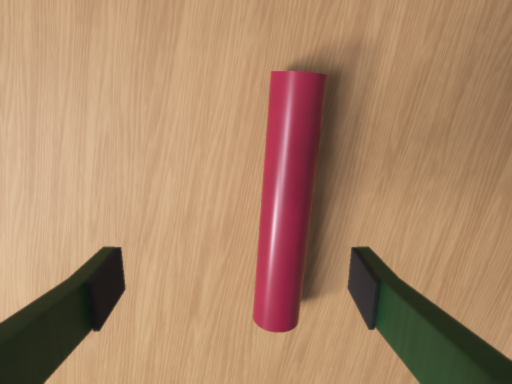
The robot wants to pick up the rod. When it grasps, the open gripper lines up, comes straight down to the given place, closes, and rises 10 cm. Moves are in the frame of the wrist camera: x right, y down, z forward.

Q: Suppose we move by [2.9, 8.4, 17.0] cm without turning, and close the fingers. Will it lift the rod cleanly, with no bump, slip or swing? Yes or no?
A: No
